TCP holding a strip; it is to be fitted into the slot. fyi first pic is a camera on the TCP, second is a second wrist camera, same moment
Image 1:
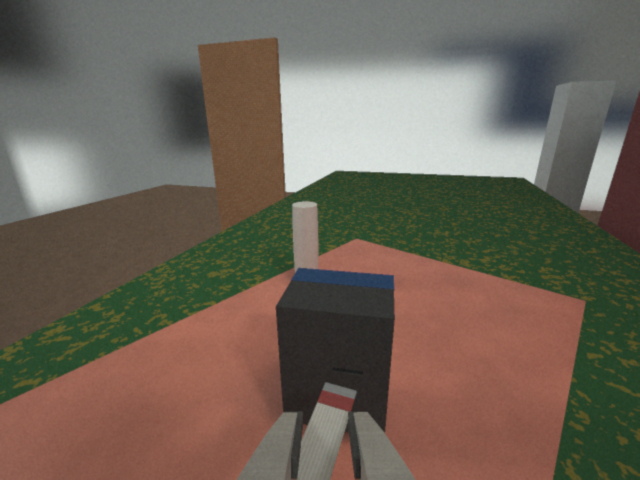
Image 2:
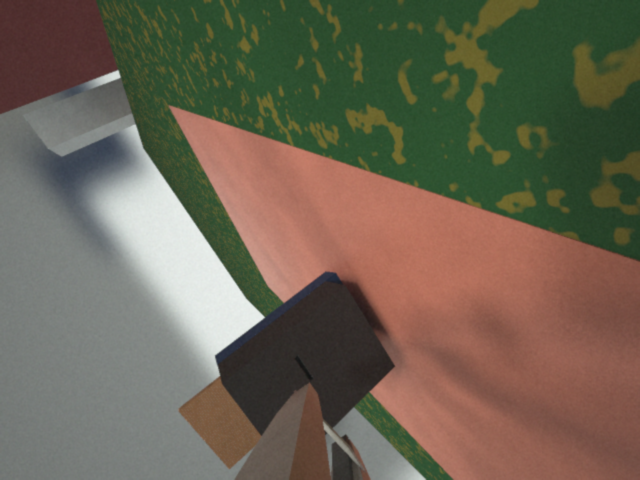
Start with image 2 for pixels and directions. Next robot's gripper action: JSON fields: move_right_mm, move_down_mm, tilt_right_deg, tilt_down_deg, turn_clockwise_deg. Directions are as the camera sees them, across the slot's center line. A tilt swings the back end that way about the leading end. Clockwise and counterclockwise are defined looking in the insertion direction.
{"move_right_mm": 7.9, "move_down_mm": -6.1, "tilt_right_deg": -9, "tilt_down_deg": -5, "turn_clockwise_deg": 0}
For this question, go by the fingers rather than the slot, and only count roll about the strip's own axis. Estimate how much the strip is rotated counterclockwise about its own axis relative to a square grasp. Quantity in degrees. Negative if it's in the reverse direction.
+1
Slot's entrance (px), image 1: (347, 371)
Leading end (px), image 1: (340, 387)
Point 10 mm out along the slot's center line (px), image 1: (344, 387)
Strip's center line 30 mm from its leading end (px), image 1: (315, 458)
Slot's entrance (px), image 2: (304, 368)
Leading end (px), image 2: (302, 401)
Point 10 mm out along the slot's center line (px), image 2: (311, 375)
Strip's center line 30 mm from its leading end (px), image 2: (343, 444)
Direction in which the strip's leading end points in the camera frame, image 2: [-0.51, -0.05, 0.86]
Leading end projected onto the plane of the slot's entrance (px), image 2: (288, 383)
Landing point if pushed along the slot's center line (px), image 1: (346, 354)
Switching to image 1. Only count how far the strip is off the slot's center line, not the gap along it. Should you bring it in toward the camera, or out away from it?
Out away from it
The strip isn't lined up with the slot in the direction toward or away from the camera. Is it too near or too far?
Too near
